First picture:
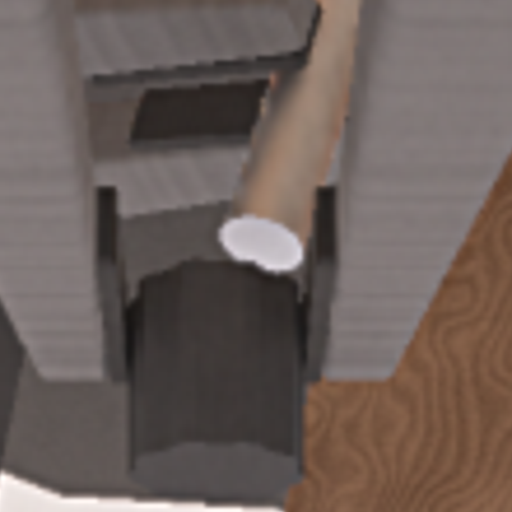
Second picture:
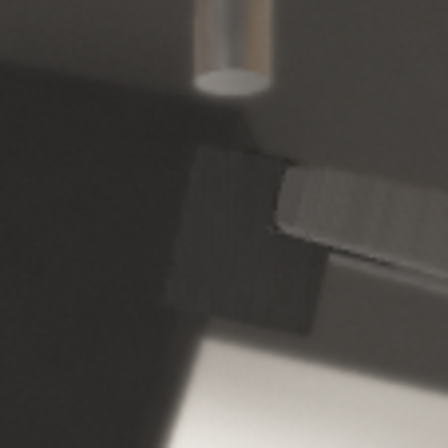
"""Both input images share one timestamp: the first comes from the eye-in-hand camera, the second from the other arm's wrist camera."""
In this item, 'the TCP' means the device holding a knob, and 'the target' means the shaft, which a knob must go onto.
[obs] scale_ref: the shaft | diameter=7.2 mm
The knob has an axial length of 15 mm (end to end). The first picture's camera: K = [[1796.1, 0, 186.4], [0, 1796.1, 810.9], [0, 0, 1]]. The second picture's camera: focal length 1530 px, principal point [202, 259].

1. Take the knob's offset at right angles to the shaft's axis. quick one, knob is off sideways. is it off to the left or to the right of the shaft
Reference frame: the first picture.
to the left
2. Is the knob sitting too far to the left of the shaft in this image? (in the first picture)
Yes
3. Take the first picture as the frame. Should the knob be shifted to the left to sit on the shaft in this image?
No
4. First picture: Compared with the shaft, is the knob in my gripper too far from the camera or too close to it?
It's too close to the camera.
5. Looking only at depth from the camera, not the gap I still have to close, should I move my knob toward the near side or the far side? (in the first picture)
Toward the far side.
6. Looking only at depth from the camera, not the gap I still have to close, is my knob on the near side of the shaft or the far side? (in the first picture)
It's on the near side.
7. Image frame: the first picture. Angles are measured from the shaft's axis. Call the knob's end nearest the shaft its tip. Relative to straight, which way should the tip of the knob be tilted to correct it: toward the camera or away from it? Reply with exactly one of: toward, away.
away
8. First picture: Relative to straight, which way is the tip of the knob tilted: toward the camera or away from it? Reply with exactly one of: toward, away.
toward
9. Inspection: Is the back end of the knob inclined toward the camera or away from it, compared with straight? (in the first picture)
The back end is inclined 5° away from the camera.
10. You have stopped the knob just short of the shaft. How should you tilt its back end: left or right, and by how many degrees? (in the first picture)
Left, 16°
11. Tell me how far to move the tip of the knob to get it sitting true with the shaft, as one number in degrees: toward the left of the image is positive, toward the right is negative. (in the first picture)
-16°
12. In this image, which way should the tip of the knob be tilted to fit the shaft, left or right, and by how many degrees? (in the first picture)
Right, 16 degrees
